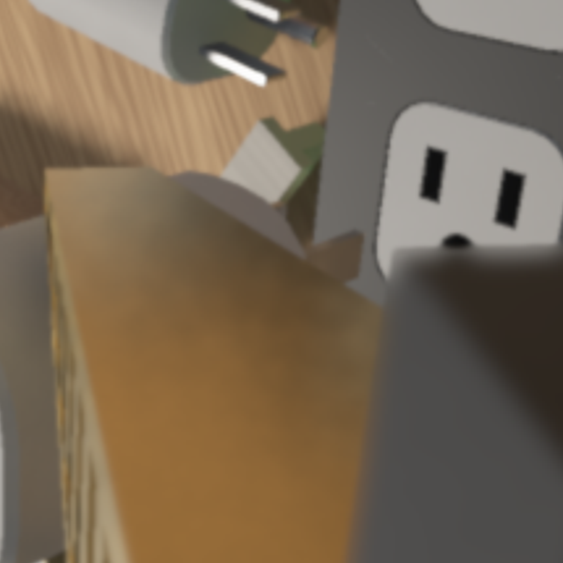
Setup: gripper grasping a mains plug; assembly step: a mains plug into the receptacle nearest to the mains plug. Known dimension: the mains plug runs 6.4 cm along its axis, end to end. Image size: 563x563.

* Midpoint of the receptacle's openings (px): (464, 219)
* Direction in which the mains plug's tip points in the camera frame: [0.81, -0.28, 0.52]
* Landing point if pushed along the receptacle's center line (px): (461, 214)
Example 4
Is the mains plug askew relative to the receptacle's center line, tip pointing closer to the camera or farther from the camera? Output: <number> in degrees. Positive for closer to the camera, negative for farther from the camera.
0
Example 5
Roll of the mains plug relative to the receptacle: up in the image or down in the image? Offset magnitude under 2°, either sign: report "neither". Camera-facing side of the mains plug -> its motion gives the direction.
neither
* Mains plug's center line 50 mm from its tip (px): (26, 389)
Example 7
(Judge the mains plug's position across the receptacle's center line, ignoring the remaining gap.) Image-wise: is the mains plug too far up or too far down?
Too far up
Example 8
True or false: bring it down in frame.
True
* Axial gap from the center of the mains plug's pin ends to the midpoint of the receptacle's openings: 32.6 mm
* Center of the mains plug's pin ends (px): (315, 272)
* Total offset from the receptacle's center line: 0.8 mm
